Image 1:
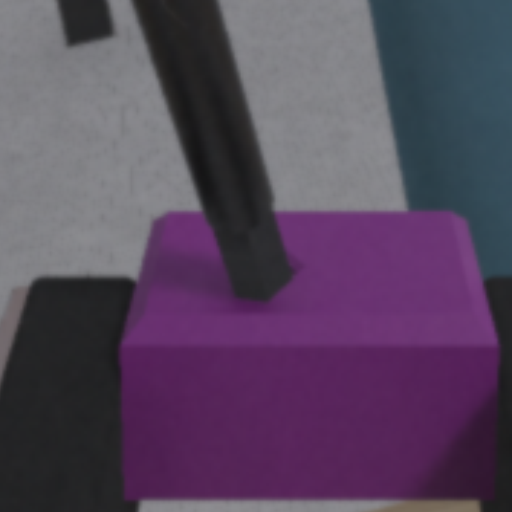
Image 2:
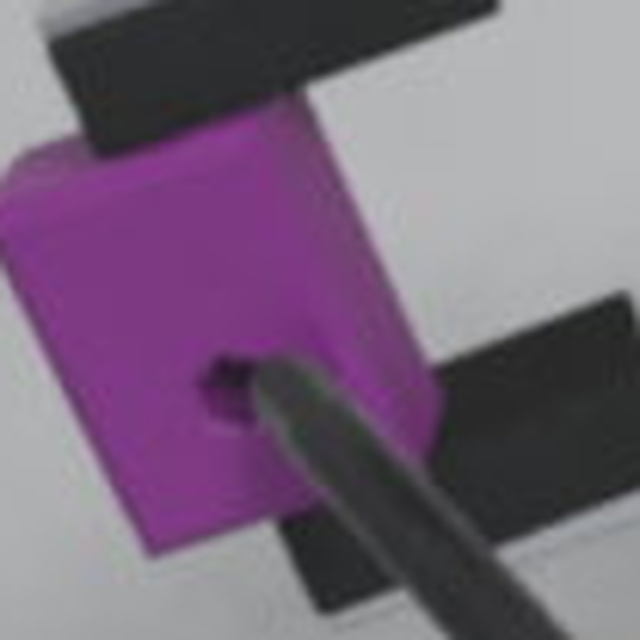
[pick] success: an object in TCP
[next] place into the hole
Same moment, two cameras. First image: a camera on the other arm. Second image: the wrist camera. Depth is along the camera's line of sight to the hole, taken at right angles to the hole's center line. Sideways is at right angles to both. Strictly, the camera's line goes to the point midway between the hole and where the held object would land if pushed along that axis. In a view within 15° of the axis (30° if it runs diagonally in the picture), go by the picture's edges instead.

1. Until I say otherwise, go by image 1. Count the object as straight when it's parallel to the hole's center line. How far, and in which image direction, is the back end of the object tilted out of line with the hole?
11° to the left

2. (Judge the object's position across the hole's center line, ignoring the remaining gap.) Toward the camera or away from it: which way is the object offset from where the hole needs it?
Toward

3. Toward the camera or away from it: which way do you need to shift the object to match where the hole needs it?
Away

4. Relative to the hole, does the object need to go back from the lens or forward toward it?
Back from the lens, 4.2 mm.

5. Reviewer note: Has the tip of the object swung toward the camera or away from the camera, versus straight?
The tip has swung 26° away from the camera.

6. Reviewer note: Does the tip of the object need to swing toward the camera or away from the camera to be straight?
The tip needs to swing 26° toward the camera.

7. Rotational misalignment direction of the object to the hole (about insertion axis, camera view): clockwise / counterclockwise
clockwise

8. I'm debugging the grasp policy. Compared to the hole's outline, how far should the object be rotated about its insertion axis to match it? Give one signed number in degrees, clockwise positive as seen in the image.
-17°
